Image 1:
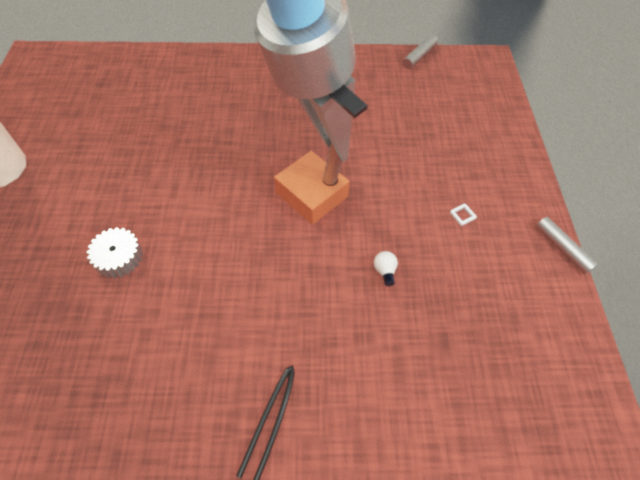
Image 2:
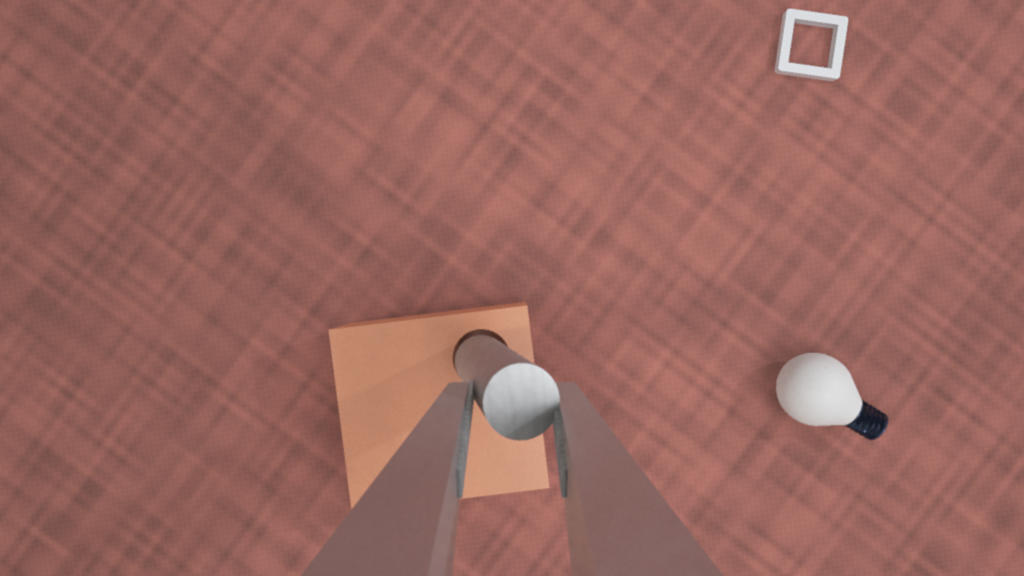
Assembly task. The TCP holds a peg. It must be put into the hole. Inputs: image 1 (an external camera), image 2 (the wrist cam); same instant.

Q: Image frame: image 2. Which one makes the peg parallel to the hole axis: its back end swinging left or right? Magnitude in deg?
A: 9° left
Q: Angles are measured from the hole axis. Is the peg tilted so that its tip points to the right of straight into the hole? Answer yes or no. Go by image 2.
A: no
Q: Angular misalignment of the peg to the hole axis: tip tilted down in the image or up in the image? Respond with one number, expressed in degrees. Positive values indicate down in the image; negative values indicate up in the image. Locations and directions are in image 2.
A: 0
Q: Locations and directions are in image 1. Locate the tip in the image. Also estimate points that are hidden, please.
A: (329, 178)
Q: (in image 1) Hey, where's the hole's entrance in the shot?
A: (330, 179)
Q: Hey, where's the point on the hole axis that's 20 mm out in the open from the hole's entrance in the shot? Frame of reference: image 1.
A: (330, 169)
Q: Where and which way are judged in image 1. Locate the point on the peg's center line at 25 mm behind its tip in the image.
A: (332, 167)
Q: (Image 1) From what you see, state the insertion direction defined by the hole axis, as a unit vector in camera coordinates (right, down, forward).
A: [-0.02, 0.53, 0.85]
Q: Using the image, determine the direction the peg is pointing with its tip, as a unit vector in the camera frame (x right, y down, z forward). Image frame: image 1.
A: [-0.12, 0.41, 0.90]
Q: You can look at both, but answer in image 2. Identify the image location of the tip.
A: (481, 361)
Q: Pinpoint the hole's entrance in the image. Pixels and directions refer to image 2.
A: (481, 357)
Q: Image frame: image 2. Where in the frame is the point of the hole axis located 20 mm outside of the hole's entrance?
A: (478, 365)
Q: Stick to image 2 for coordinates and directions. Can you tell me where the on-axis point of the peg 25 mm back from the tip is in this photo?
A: (490, 371)
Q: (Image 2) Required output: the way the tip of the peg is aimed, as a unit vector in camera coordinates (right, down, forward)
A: [-0.16, -0.02, 0.99]
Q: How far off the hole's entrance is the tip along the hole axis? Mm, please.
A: 2.5 mm
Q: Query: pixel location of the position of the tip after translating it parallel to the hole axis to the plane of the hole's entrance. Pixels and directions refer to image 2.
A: (481, 360)
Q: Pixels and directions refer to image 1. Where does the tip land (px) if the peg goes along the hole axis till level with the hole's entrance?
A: (329, 180)
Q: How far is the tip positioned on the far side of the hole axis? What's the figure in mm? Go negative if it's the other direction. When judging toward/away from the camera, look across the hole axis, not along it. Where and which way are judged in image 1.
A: -0.5
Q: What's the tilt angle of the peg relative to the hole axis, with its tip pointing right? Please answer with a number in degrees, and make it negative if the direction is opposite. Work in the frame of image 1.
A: -6
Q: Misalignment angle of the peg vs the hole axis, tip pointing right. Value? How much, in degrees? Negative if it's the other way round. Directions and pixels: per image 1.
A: -6
